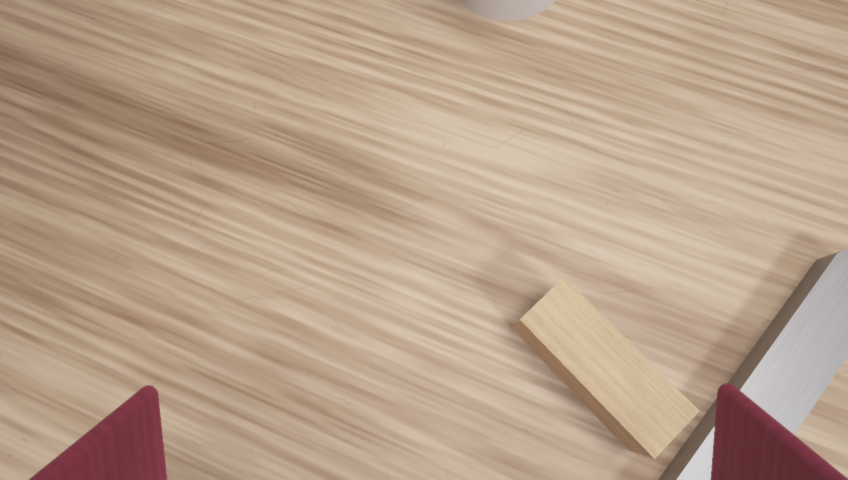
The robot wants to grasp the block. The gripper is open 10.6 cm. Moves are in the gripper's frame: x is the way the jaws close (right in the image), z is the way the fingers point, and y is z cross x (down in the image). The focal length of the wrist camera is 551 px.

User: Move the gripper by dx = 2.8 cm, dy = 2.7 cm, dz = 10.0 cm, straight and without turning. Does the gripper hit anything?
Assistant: Yes.

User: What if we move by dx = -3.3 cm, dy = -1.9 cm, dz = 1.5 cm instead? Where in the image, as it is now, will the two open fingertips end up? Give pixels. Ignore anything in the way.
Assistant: (42, 320) and (524, 317)
